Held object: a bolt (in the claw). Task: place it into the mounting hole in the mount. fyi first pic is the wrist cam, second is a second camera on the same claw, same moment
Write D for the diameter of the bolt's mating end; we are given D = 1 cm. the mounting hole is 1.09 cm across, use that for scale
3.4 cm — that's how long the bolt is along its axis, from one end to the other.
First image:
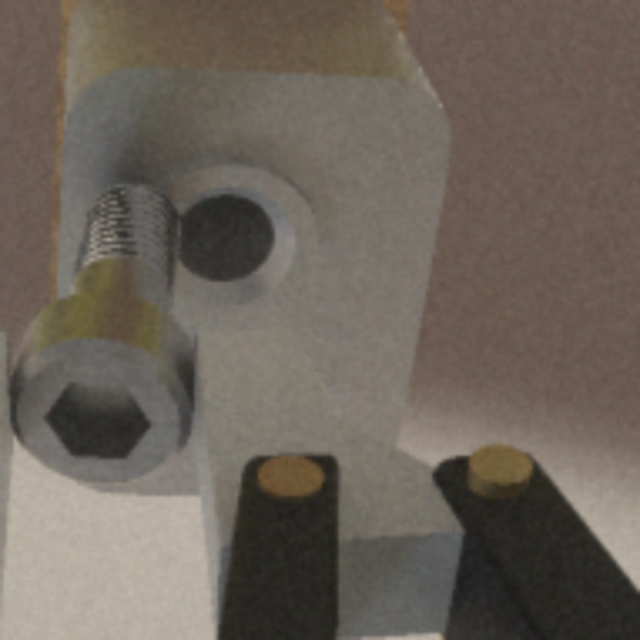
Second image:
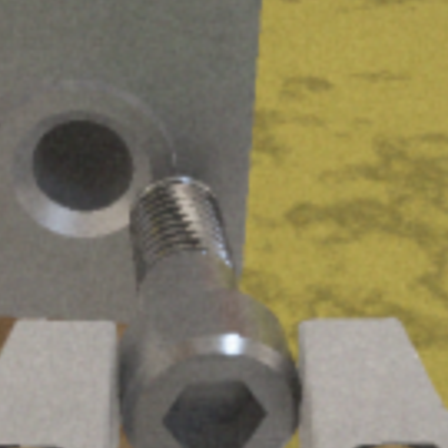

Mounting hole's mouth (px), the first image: [225, 248]
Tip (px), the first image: [134, 222]
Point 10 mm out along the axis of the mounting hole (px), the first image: [234, 298]
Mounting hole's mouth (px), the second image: [81, 175]
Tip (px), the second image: [174, 215]
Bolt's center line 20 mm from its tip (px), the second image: [195, 321]
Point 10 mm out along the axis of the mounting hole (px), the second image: [72, 223]
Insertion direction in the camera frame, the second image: [-0.07, -0.33, 0.94]
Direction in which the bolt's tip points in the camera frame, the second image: [-0.18, -0.33, 0.93]
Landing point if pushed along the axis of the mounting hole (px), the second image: [174, 209]
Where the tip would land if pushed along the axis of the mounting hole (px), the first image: [134, 216]

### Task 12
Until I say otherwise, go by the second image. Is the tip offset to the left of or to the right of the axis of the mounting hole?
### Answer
Right

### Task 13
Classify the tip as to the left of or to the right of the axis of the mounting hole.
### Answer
Right

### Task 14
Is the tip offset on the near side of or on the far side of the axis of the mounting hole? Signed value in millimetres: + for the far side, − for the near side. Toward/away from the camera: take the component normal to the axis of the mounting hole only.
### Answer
3

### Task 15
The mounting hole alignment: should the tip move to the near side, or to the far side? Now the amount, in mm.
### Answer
3 mm to the near side

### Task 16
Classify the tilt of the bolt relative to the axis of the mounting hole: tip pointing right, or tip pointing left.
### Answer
Left

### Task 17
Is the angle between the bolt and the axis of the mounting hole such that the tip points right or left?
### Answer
Left

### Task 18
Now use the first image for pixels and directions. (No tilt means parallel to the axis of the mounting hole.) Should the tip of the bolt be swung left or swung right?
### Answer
It should be swung left.

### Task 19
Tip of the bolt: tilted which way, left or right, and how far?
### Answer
6° to the right
